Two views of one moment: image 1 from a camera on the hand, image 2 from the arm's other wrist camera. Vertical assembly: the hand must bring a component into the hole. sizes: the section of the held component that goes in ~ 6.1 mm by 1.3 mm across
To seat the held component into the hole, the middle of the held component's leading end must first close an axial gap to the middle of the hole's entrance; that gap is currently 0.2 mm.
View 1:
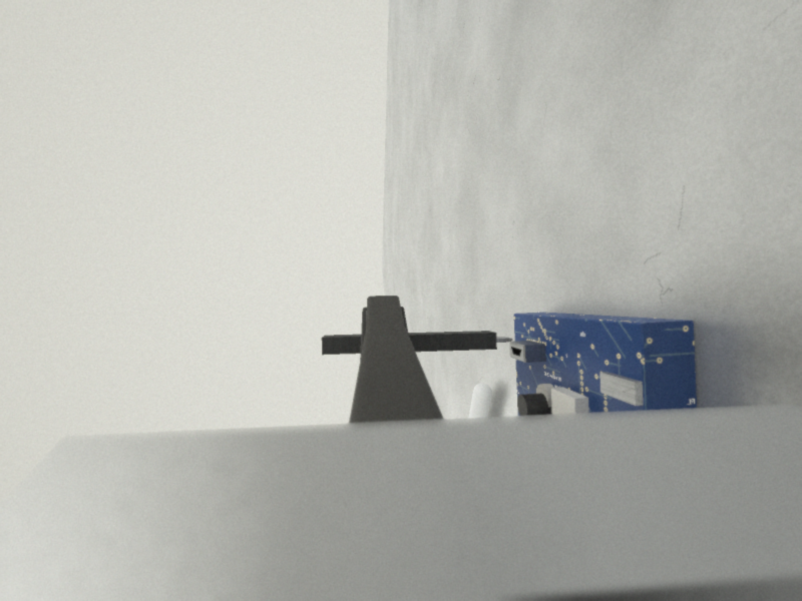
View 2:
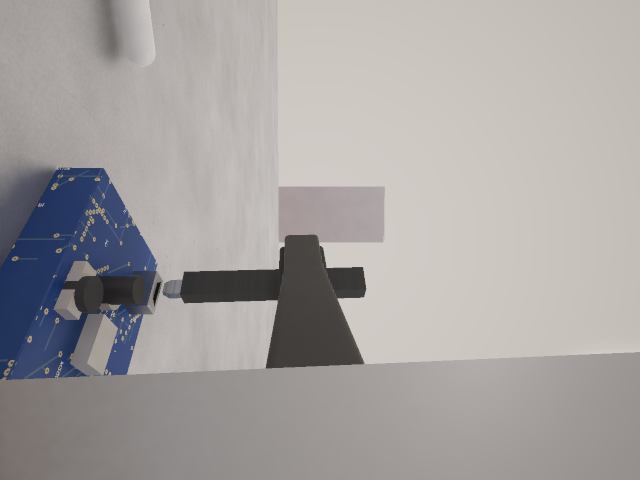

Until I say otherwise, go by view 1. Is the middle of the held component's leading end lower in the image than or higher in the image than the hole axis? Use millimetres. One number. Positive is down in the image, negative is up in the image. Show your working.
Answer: Tip at (510, 339), hole at (516, 351)
Gap along the axis ≈ 0.2 mm
Pushed straight in, it lands at (511, 339)
Its miss has a component of 12.7 px up in the image
Scale that way ≈ 3.29 px/mm
Offset = 12.7 / 3.29 = 3.9 mm
So: -3.9

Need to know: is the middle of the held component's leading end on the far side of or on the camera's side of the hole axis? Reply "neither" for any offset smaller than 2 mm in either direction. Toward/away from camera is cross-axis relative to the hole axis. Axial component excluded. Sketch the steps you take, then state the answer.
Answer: View 1: tip at (510, 339), hole at (516, 351)
View 2: tip at (163, 288), hole at (156, 292)
Let g be the gap along the axis, d the offset away from view 1's camera, and s the offset downward in view 1
s ≈ -3.9 mm
In view 1 it looks 1.3 mm out along the axis: 0.92 g + 0.39 d + 0.01 s = 1.3
In view 2 it looks -1.2 mm across the axis (down is positive): -0.93 d - 0.36 s = -1.2
Solving: g = 0.3 mm, d = 2.8 mm
So: Far side

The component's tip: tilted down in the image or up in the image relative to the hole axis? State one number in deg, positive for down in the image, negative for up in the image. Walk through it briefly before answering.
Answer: Tip at (510, 339)
50 mm back along its center line: (348, 343)
If it were straight, that would be at (348, 348)
The difference has a component of 4.3 px up in the image
At about 3.37 px/mm, that's 4.3 / 3.37 = 1.3 mm
Its tail end leans asin(1.3 / 50) = 1° that way, so its tip points down in the image
So: 1

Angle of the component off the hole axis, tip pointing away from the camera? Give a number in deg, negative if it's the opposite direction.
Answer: -2
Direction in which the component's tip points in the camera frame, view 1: [1.00, -0.02, 0.07]
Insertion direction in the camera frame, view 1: [0.99, -0.04, 0.11]
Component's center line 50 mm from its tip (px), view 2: (338, 282)
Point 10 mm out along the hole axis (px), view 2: (193, 292)
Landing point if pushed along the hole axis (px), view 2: (163, 288)

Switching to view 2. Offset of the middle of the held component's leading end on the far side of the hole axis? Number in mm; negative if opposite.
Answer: 4.6

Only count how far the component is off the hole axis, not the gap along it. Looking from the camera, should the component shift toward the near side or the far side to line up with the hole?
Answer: Near side
